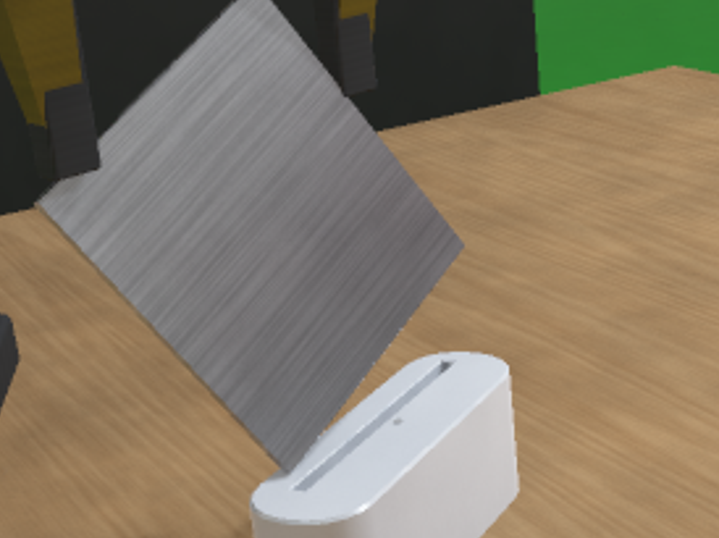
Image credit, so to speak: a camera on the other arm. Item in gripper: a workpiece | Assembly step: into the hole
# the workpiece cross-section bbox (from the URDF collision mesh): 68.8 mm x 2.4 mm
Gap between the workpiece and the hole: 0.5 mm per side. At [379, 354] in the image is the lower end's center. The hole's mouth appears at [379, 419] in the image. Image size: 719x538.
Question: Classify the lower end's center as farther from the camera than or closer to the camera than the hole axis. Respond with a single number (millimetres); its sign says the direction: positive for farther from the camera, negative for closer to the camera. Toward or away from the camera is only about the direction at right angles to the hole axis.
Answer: -1.1
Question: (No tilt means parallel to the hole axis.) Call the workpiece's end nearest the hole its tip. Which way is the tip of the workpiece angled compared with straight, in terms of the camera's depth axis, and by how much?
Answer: Away from the camera, 6°
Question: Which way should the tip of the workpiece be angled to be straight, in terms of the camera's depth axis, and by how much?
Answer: Toward the camera, 6°
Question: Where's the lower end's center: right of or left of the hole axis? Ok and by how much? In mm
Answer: right, 1.7 mm
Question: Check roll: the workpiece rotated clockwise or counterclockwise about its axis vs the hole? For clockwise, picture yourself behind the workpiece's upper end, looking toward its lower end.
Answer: clockwise
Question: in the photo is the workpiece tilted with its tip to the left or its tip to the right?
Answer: right
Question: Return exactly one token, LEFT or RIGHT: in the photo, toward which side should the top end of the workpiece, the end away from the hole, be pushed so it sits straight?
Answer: RIGHT
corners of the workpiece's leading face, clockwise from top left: [458, 248], [464, 247], [292, 472], [286, 471]
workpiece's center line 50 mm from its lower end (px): [234, 185]
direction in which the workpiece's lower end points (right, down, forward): [0.57, 0.71, 0.40]
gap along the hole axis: 15.9 mm
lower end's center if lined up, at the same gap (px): [371, 353]
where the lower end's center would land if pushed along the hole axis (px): [386, 421]
